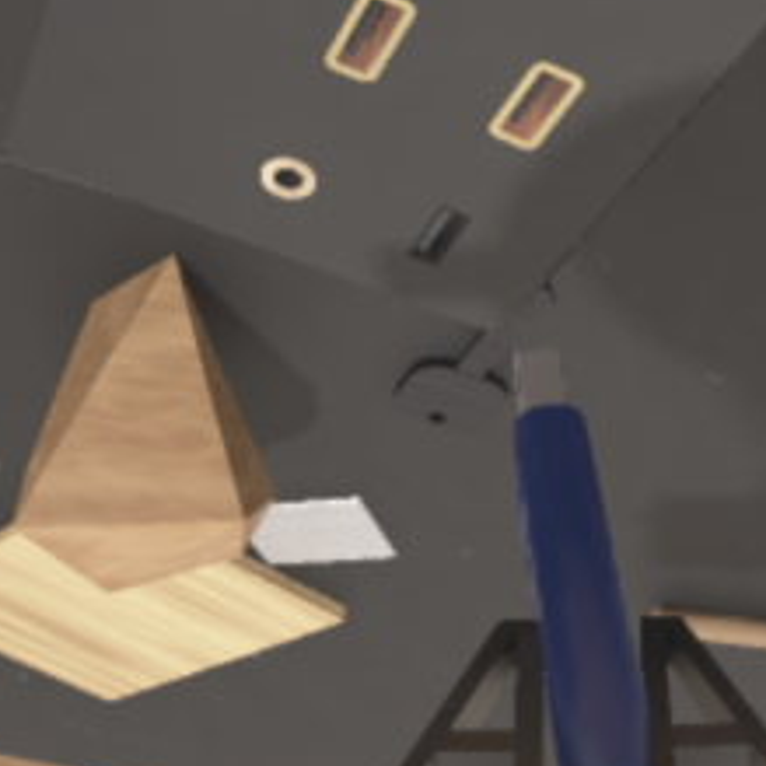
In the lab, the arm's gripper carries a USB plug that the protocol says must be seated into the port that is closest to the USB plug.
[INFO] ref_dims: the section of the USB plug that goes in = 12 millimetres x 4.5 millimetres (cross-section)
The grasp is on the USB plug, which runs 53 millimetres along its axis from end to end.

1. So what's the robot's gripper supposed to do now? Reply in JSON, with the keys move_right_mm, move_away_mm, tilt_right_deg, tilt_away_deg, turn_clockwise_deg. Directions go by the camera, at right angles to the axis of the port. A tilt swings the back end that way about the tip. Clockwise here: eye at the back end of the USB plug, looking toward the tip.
{"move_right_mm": -2.5, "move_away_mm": 1.7, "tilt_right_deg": -8, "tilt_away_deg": 17, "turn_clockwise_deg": 31}
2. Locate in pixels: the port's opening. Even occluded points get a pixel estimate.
(535, 106)
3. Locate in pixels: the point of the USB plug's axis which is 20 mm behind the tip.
(561, 526)
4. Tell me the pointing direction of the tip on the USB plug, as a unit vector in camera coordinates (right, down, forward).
[-0.15, -0.59, 0.79]
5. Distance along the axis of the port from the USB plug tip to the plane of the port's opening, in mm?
46.8 mm
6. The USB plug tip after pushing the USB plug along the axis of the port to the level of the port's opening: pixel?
(555, 98)
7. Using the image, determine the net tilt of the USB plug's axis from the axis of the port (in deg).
18
